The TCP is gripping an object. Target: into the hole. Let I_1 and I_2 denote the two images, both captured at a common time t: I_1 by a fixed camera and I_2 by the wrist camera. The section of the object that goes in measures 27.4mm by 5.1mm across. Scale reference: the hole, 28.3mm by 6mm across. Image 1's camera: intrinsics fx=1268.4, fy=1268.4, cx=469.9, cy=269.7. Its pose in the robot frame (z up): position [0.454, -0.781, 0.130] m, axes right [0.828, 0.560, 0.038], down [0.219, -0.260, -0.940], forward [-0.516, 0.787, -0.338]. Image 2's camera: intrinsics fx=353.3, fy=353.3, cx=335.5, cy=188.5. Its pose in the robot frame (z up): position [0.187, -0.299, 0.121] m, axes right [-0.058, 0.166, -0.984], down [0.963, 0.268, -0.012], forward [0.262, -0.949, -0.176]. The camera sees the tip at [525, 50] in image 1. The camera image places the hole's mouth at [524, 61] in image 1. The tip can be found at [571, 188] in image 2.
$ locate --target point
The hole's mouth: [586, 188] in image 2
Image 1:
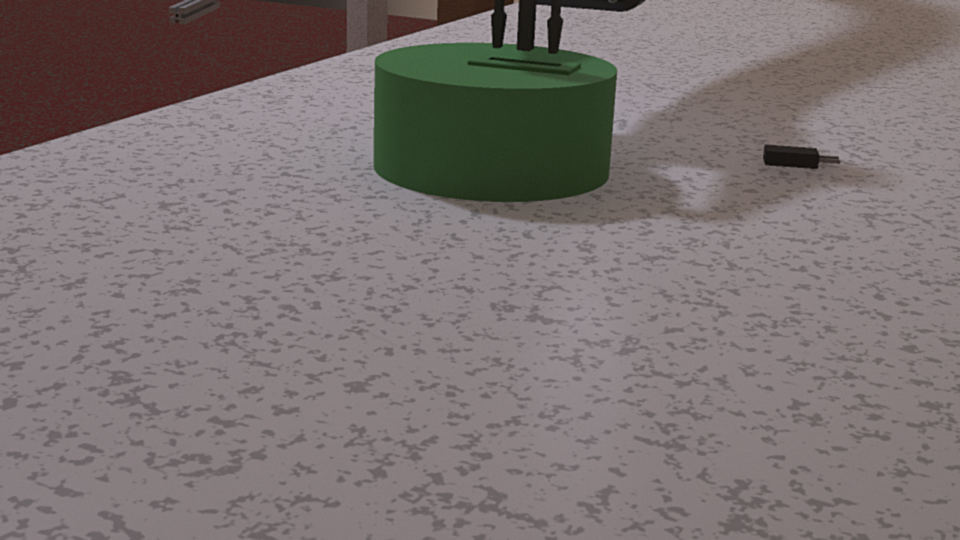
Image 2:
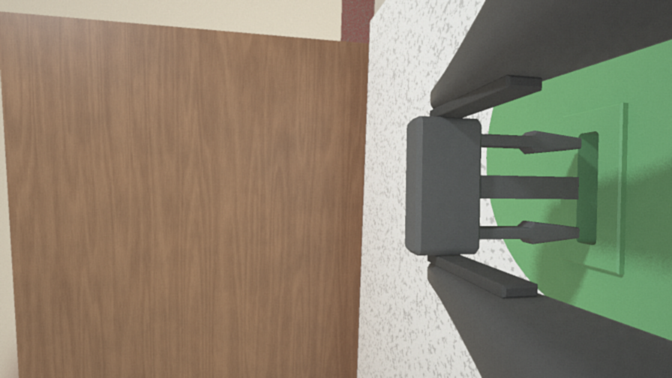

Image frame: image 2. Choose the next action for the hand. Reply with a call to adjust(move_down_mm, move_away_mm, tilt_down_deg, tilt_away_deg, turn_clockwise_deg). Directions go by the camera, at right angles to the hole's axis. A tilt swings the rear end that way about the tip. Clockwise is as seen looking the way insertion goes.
adjust(0.0, 0.0, 0, 0, 0)
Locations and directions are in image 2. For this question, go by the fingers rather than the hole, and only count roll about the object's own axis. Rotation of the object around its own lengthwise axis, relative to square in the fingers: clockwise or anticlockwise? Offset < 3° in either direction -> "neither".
neither
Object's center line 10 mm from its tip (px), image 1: [526, 23]
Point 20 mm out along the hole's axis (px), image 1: [527, 8]
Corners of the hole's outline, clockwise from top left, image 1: [486, 59], [491, 56], [562, 64], [558, 66]
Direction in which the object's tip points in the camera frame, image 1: [-0.04, 0.94, 0.34]
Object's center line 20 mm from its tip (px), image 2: [499, 187]
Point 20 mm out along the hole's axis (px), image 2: [516, 187]
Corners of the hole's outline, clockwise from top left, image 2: [578, 133], [598, 130], [596, 246], [575, 242]
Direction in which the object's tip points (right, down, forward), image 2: [0.98, 0.01, 0.18]
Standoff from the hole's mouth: 4.4 mm
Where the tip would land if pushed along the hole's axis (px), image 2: [586, 188]
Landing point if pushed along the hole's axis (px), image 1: [524, 61]
